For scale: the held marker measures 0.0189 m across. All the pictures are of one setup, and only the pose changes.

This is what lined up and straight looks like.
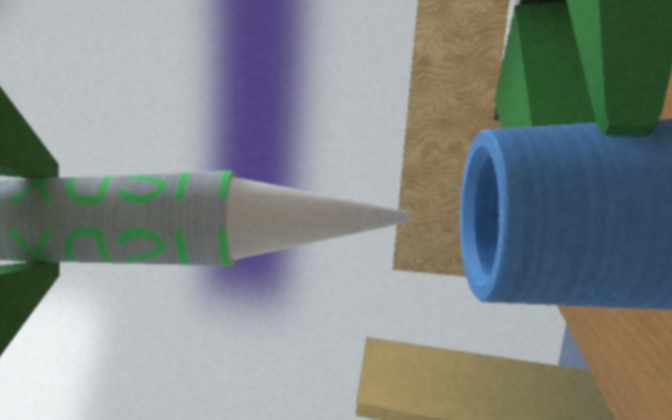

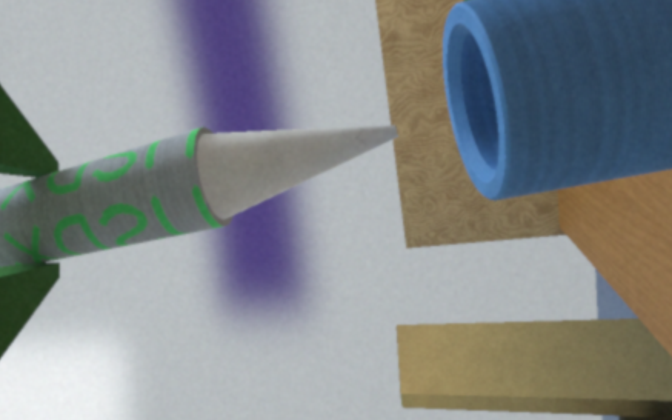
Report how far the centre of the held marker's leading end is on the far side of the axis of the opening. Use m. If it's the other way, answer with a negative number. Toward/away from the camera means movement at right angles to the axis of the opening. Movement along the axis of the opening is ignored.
0.002

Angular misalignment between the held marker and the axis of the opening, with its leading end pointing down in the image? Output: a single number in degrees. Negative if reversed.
-1
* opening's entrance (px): (470, 104)
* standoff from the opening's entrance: 0.010 m
